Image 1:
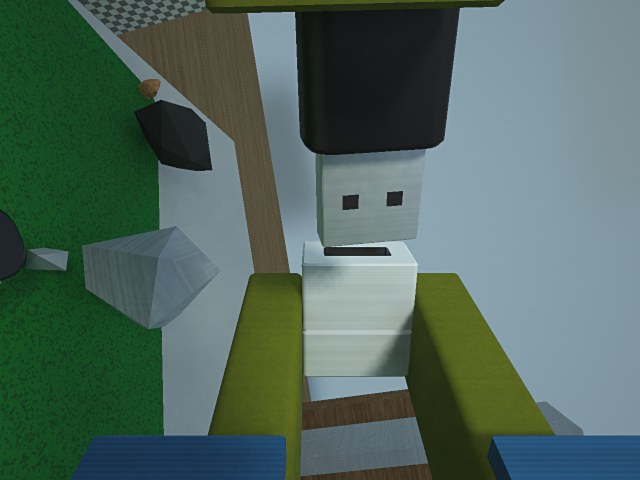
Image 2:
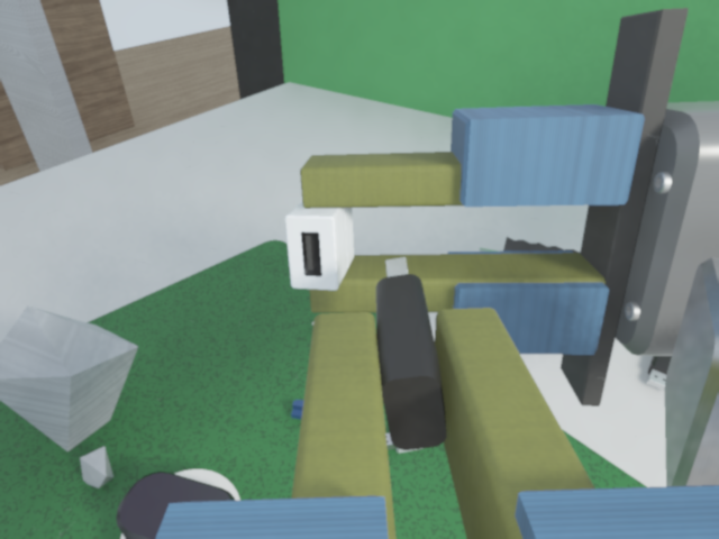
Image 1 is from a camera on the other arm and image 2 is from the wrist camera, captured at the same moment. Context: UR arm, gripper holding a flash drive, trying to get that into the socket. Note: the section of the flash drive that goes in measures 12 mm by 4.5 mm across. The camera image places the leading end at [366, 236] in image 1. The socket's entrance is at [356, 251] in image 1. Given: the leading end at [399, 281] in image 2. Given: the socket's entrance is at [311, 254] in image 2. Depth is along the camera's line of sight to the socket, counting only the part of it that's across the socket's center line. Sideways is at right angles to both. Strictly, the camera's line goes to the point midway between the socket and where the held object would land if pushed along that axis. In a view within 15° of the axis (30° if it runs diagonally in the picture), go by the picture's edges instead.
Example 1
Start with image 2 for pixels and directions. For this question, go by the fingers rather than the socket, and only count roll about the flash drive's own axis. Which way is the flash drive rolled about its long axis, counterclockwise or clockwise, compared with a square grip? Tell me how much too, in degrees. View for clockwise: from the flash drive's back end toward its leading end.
8° counterclockwise
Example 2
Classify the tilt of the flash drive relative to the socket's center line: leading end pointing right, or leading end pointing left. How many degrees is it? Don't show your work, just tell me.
9° left
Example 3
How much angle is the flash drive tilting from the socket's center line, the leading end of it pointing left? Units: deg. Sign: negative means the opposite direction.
9
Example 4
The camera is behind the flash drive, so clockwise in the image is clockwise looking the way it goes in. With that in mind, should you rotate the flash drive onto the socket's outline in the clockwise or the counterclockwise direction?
Rotate it in the clockwise direction.
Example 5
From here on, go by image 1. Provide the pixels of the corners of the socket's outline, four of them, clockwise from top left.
[323, 247], [387, 247], [392, 256], [323, 256]
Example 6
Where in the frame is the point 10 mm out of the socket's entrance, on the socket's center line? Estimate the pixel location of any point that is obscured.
[358, 199]
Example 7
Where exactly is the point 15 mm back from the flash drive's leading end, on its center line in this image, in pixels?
[370, 114]
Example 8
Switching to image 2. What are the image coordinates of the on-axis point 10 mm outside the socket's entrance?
[300, 269]
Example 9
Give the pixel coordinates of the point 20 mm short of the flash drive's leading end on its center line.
[404, 327]
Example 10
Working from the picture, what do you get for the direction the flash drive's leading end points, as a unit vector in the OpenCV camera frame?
[0.04, -0.44, 0.90]
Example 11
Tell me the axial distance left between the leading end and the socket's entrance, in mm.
11
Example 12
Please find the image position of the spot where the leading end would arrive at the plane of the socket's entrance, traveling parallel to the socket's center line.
[403, 263]
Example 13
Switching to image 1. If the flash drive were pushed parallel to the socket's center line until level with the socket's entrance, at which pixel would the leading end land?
[362, 311]
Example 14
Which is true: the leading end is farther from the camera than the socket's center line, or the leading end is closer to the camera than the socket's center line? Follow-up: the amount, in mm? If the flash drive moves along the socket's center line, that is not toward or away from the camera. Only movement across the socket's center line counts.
24 mm closer
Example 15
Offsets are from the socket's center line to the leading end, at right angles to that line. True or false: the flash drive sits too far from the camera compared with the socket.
False
